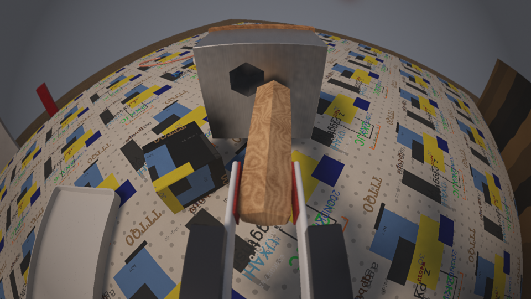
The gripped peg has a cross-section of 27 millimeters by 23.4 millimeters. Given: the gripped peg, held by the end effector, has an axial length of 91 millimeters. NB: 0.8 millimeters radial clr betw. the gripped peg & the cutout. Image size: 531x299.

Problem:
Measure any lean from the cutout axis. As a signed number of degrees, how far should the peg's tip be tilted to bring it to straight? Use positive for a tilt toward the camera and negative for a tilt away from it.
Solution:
-6°

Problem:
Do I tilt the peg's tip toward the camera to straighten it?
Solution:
No.

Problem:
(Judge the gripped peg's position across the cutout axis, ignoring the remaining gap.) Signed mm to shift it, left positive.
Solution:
19.9 mm

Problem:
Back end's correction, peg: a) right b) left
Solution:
a

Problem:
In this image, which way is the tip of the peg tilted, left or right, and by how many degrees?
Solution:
Right, 4 degrees

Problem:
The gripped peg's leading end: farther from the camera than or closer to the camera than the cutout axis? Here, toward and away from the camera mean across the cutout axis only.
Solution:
Farther

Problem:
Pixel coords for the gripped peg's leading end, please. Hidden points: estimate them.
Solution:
(273, 94)

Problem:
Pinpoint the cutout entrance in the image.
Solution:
(246, 80)

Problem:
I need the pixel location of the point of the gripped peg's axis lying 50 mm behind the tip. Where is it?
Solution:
(269, 148)

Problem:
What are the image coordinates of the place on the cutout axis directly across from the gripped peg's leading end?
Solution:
(246, 82)

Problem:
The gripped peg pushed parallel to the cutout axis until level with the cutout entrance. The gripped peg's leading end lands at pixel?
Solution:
(273, 92)

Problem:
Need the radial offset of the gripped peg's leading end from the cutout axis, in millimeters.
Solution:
22.0 mm
